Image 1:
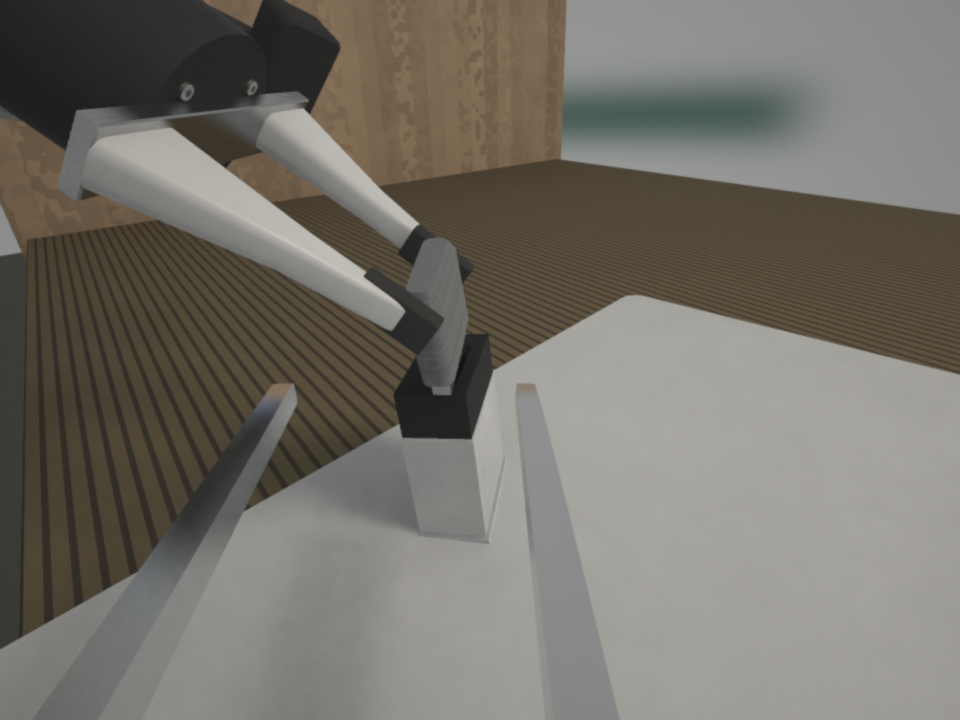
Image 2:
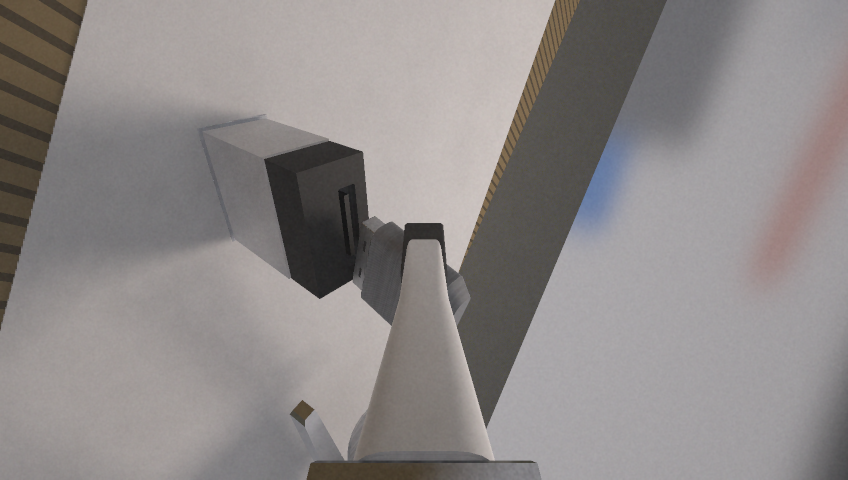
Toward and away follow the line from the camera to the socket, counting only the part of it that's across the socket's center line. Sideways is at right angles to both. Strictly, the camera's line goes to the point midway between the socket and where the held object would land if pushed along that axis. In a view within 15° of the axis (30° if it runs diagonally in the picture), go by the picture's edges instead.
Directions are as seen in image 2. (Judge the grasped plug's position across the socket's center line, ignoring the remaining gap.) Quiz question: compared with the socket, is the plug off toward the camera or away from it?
Away from it
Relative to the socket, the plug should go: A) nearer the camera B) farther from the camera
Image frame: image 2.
A
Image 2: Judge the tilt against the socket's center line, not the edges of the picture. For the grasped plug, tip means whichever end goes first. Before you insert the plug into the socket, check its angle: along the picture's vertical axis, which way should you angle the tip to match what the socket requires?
Down
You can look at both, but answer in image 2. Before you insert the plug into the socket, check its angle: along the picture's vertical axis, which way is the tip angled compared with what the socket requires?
Up
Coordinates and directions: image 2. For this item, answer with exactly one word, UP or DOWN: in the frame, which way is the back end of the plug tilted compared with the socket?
DOWN
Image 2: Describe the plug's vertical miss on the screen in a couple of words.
Too far down
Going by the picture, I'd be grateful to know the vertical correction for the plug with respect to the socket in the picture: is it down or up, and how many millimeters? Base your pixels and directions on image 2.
Up, 6 mm
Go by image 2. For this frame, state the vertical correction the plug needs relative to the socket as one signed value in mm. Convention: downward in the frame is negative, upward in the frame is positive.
+6 mm
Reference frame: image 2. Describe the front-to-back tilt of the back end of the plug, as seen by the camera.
Leaning away from the camera
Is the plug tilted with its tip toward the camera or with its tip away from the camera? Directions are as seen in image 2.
It's tilted 13° with its tip toward the camera.
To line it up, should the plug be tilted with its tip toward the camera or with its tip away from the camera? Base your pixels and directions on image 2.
Tilt it 13° with its tip away from the camera.
